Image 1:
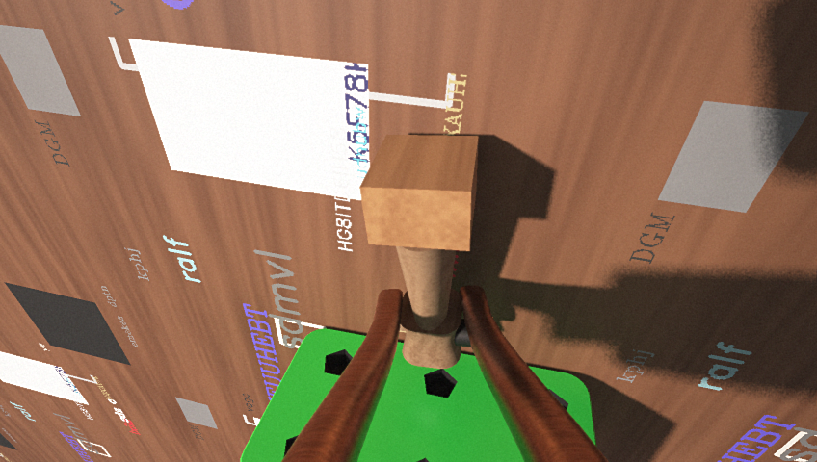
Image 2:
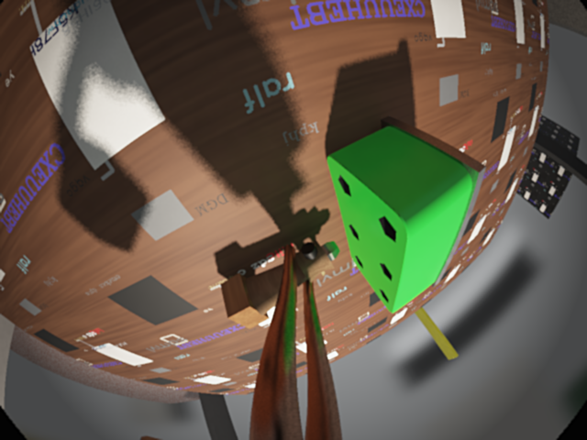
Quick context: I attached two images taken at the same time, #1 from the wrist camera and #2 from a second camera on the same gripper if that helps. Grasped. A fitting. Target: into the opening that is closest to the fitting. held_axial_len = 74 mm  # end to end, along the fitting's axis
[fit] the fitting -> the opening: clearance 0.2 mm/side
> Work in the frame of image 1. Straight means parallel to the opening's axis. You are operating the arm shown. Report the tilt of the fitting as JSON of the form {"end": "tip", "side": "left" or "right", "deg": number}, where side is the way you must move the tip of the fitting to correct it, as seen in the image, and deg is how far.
{"end": "tip", "side": "left", "deg": 4}
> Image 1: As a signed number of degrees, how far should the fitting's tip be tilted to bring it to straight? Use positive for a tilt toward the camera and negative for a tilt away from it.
+2°
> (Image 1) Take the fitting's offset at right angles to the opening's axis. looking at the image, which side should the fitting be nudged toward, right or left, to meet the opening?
right
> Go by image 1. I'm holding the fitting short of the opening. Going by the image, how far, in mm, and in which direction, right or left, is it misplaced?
2.6 mm, left
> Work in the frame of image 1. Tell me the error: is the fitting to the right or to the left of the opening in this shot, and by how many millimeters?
To the left, 2.6 millimeters
